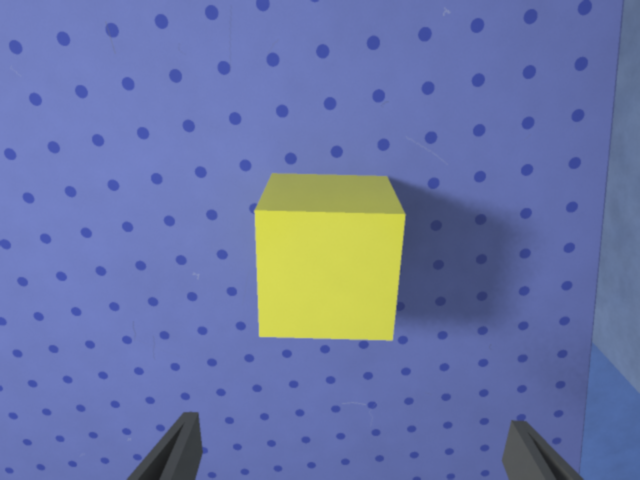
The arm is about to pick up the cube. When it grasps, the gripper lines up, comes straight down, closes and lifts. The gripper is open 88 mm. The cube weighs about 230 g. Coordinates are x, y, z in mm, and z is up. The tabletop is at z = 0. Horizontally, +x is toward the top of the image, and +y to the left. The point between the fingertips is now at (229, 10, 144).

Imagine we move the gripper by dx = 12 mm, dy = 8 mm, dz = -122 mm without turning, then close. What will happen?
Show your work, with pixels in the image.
Open fingertips: (244, 235) and (410, 239)
Their height above the table: 22 mm
Way in: clear.
The fingers overlap it by 41 mm from their tips.
Width at the pads: 62 mm
Once gripped, the pads press on it head-on.
Weight: about 230 g
Center of mass: (327, 250), 4 mm horizontally from the middle of where it's gripped
The pads can hold that.
Answer: It's held firmly, and lifts cleanly.

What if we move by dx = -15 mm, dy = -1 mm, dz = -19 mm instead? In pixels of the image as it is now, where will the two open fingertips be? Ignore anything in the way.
(223, 421) and (481, 428)

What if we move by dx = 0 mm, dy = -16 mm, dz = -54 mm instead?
(277, 327) and (498, 333)

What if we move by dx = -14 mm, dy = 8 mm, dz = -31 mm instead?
(204, 393) and (446, 400)
